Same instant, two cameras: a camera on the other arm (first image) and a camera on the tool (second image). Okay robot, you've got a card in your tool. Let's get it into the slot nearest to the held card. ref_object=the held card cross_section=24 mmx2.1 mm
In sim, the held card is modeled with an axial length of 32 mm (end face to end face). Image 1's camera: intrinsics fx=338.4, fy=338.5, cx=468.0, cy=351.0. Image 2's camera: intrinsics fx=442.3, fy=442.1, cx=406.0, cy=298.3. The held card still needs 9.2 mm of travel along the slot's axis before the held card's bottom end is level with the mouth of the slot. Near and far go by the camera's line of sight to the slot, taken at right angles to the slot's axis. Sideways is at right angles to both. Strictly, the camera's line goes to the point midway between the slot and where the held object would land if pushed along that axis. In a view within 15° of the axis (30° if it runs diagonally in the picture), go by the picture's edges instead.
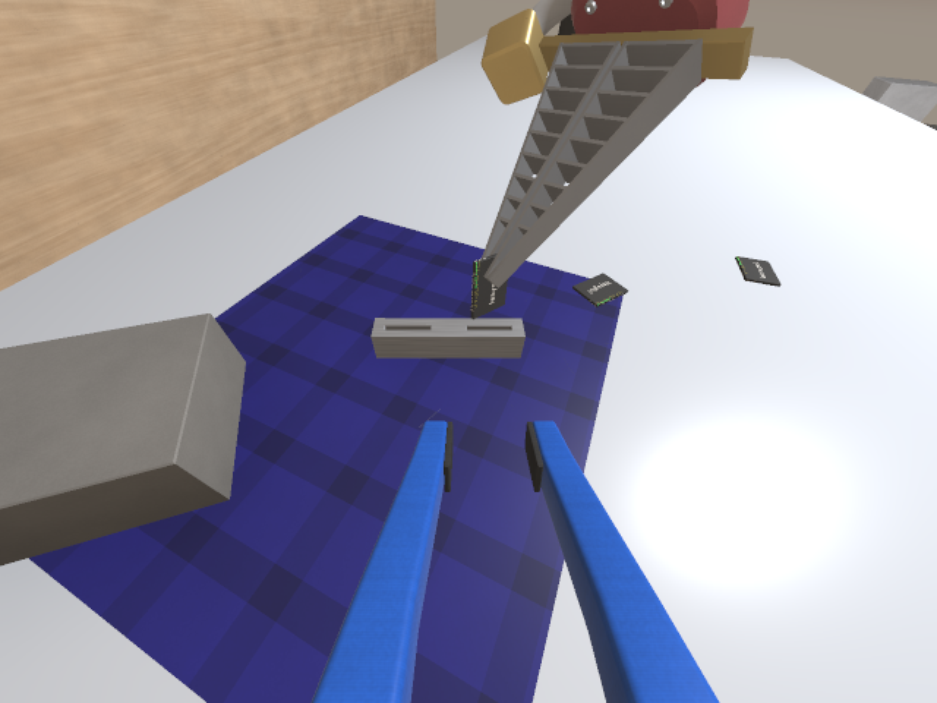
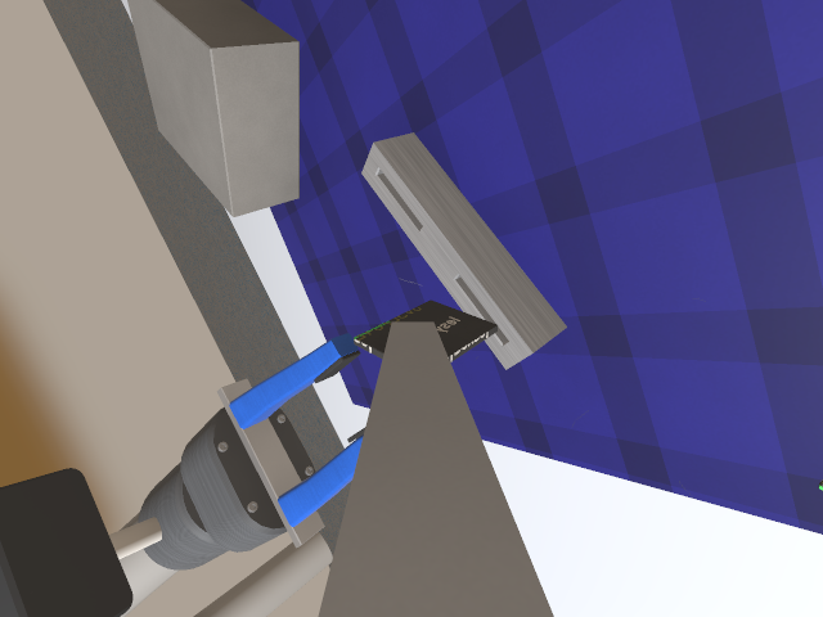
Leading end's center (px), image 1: [488, 311]
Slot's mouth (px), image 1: [489, 327]
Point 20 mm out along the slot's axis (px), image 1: [492, 299]
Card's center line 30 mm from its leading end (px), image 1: [492, 259]
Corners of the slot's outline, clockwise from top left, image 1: [466, 325], [510, 325], [511, 329], [466, 329]
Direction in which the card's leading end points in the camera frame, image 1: [-0.04, 0.77, 0.63]
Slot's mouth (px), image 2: [480, 309]
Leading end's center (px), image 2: [462, 314]
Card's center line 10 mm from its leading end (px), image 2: [441, 326]
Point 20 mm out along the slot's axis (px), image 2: [434, 337]
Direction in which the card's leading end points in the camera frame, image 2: [0.68, -0.31, 0.67]
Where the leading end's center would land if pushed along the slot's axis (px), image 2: [483, 302]
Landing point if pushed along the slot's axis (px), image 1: [486, 323]

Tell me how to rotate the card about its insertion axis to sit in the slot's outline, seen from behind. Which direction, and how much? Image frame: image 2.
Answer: Clockwise, 39 degrees

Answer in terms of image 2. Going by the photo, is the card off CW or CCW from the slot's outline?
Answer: It's off 39° CCW.

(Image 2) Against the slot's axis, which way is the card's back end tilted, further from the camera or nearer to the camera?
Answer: Nearer

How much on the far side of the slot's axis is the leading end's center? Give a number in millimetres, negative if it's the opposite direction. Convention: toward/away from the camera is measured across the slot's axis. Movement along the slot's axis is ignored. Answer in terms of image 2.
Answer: -3.0

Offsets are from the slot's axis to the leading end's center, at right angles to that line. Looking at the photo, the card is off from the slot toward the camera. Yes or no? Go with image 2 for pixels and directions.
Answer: Yes

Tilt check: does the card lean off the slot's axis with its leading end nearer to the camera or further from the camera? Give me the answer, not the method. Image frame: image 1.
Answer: Nearer
